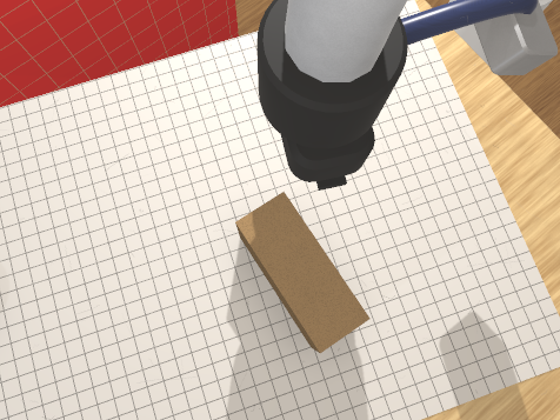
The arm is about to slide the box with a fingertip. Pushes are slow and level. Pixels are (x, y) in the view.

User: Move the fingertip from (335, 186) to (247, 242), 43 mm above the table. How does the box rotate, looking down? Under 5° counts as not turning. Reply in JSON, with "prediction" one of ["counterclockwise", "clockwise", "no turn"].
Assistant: {"prediction": "counterclockwise"}
